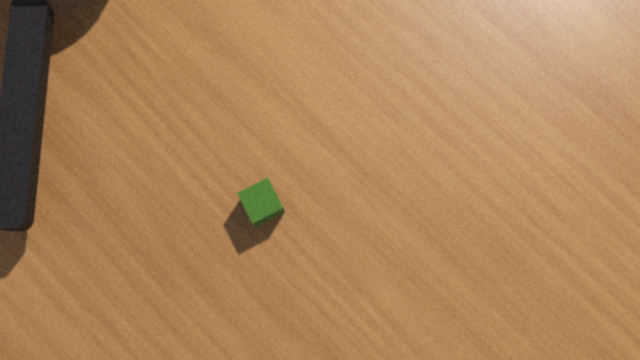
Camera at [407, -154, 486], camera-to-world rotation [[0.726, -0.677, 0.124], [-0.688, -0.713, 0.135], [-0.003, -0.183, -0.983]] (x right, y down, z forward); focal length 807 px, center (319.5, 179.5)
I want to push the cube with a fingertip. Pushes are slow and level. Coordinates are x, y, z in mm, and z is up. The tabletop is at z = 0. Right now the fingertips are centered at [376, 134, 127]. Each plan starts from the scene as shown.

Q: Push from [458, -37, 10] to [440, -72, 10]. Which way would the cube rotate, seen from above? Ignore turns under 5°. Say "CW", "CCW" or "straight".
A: CW

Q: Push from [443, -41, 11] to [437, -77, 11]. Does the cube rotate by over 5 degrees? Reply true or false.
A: true
